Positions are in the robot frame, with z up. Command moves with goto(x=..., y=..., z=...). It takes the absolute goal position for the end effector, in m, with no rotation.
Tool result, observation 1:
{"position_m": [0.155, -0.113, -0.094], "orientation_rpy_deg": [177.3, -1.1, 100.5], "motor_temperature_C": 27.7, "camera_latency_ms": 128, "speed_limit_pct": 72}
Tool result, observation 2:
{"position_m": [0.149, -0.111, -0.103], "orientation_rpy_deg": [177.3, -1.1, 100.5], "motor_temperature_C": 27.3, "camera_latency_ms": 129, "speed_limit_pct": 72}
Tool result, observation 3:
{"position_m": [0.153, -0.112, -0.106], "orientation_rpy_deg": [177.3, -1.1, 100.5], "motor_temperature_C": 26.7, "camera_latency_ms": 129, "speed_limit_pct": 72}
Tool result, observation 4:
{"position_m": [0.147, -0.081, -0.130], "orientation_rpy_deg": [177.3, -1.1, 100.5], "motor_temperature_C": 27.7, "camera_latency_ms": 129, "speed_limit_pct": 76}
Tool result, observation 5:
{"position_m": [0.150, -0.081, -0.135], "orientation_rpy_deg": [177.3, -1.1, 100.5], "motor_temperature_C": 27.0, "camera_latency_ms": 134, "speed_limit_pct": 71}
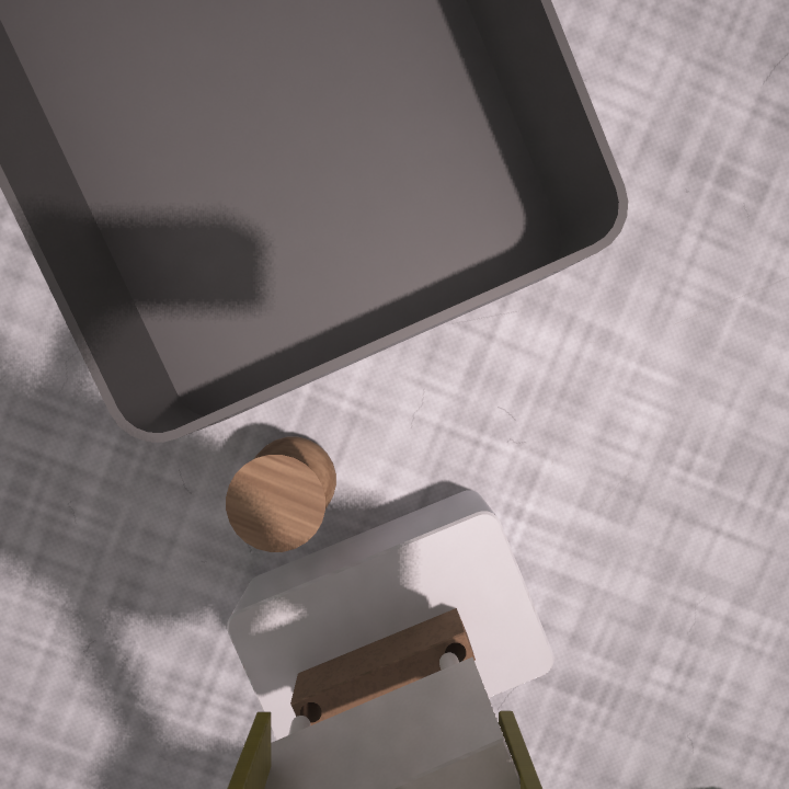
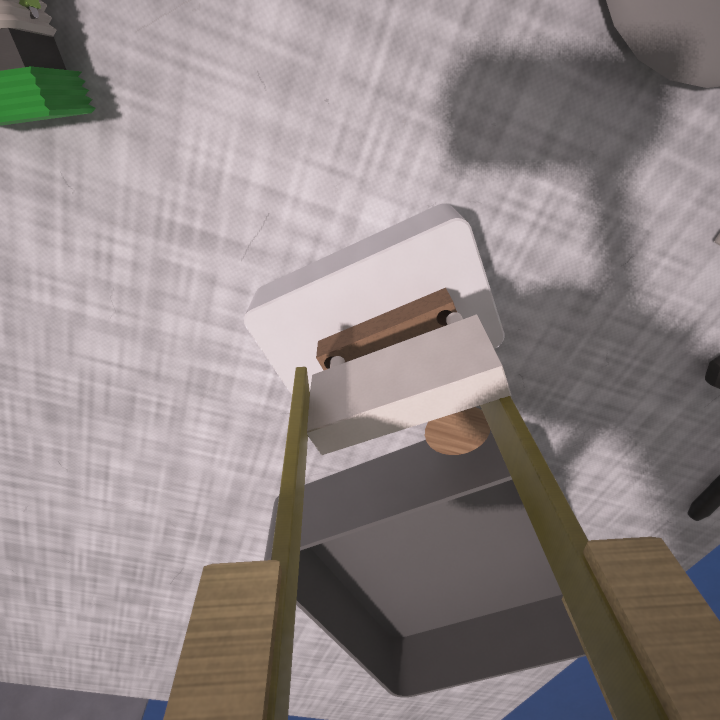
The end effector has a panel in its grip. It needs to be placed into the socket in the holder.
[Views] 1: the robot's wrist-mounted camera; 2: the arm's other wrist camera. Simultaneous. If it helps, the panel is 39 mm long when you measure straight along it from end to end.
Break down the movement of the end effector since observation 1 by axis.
[-0.005, 0.032, -0.041]
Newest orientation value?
[177.3, -1.1, 100.5]
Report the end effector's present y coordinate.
-0.081
